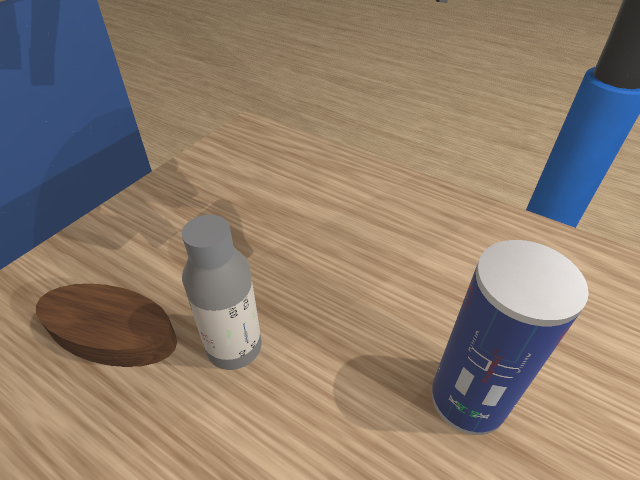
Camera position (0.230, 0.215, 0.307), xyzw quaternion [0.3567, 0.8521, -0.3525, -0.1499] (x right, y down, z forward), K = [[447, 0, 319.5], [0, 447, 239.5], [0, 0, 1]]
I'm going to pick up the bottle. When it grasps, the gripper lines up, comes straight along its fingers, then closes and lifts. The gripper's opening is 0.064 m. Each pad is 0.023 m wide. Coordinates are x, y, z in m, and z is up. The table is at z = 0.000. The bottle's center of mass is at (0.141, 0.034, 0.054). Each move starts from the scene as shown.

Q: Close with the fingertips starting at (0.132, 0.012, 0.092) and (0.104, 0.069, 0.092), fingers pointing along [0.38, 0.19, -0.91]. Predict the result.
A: It slips out as the fingers close.

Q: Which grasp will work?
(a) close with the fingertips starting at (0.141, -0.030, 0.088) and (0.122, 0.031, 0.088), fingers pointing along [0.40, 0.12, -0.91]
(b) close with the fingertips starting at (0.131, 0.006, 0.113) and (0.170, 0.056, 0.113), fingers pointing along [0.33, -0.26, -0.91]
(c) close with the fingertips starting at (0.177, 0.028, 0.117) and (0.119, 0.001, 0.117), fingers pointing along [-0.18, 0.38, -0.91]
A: (b)

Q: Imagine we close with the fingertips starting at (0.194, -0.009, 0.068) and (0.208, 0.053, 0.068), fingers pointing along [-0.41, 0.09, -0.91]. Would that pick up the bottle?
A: No.
